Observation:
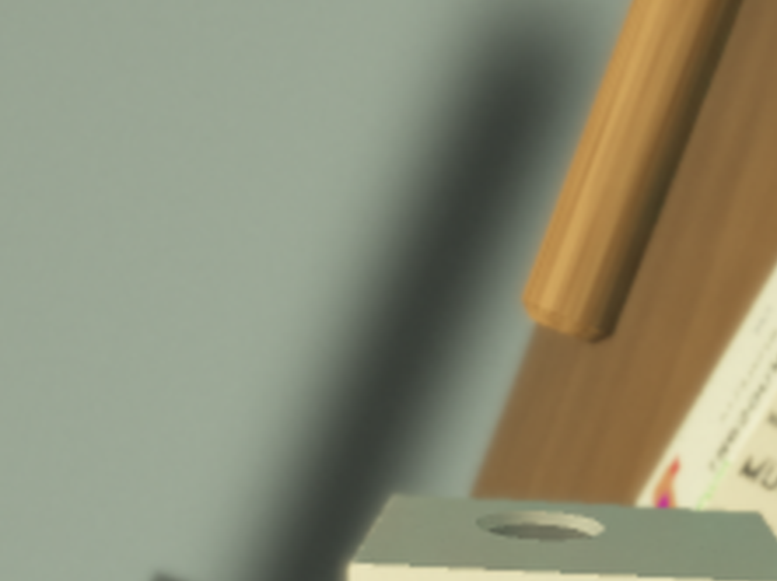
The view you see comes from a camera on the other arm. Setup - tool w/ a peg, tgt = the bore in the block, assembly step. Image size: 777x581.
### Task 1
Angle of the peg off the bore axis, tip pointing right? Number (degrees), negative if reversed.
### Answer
-19
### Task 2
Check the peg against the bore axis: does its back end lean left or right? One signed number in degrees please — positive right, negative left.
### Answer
19
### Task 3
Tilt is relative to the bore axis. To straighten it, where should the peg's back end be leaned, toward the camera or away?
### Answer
It should be leaned toward the camera.
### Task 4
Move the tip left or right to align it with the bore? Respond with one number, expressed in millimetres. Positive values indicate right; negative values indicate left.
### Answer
-1
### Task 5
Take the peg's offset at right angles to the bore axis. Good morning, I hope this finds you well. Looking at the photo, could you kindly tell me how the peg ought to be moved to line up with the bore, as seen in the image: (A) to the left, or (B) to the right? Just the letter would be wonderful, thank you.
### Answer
A
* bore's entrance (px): (539, 525)
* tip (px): (561, 332)
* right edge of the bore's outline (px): (592, 527)
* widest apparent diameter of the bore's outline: 106 px
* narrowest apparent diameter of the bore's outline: 23 px
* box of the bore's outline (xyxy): [486, 513, 592, 537]
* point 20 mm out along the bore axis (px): (549, 315)
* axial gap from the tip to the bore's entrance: 18 mm
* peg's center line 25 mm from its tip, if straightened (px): (574, 50)
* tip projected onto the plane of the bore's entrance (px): (552, 519)
